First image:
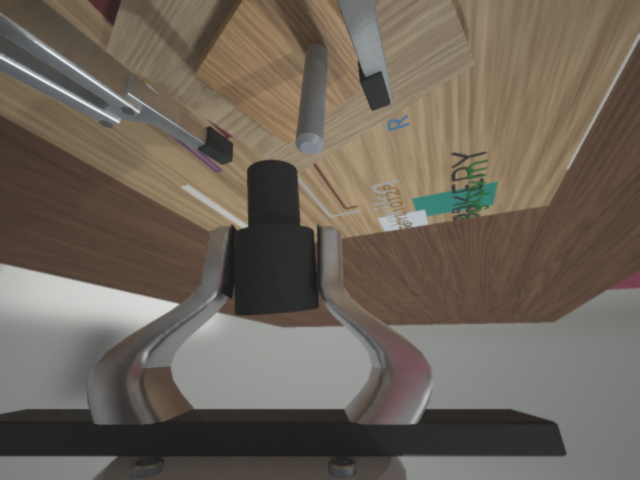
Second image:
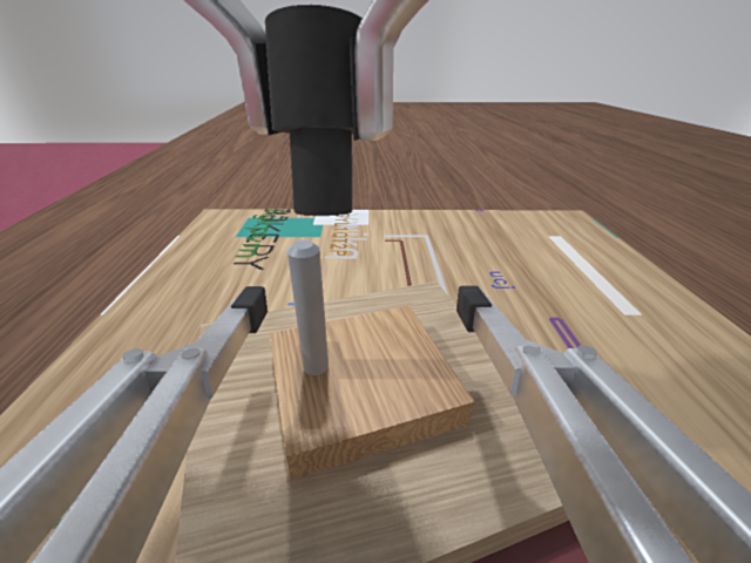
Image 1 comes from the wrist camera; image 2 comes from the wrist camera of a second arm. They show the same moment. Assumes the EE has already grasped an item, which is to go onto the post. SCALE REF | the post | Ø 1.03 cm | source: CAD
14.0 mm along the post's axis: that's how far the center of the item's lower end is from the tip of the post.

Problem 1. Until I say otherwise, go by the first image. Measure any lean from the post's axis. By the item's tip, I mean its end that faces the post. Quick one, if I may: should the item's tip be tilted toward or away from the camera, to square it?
Away
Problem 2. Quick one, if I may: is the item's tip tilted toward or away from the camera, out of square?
Toward
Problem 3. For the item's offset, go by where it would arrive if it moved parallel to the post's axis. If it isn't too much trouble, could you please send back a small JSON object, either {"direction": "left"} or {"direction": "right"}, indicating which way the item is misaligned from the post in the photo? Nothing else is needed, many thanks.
{"direction": "left"}
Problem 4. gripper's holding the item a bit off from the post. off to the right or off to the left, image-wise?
to the left
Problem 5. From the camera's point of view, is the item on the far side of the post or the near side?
The near side
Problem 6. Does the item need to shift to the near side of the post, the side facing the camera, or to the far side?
far
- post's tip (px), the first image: (309,148)
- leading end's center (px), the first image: (272,171)
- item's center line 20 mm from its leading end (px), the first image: (274,231)
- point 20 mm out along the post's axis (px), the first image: (305,194)
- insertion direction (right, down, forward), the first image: [0.05, -0.90, 0.43]
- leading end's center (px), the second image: (323,212)
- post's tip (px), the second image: (302,244)
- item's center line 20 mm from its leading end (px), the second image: (320,133)
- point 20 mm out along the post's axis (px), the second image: (296,181)
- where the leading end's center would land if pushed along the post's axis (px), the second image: (326,257)
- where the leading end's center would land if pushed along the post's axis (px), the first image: (277,139)
